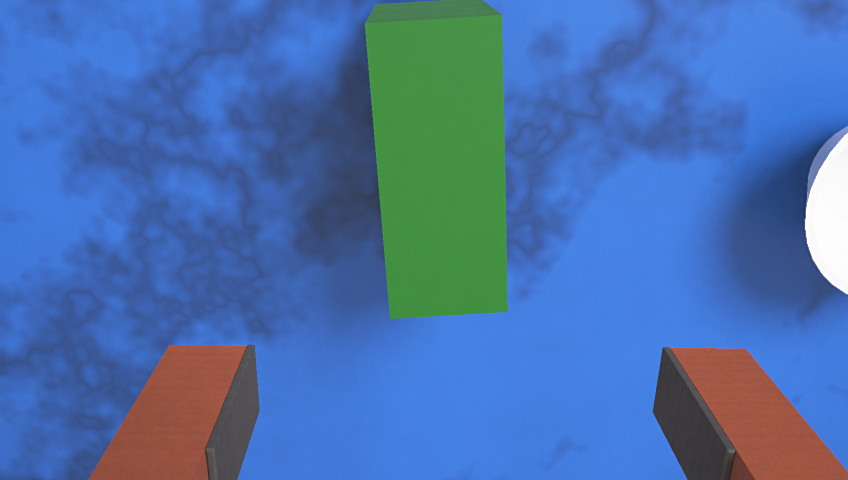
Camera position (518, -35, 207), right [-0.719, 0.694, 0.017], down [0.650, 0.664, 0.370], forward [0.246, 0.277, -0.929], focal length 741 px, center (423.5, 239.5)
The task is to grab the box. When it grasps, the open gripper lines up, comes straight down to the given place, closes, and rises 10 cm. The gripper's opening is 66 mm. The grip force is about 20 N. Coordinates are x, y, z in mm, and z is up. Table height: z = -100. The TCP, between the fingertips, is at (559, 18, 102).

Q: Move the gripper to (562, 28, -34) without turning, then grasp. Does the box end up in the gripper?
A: Yes

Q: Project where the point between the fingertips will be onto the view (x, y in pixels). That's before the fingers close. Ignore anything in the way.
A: (446, 185)

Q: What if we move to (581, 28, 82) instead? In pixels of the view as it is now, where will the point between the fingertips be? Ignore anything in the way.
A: (404, 421)

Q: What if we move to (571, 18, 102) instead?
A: (408, 419)

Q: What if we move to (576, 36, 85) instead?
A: (452, 440)

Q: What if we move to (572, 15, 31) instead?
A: (396, 253)

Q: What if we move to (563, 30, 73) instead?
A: (475, 351)

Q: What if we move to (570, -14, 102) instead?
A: (271, 297)

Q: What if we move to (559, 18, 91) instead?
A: (454, 346)
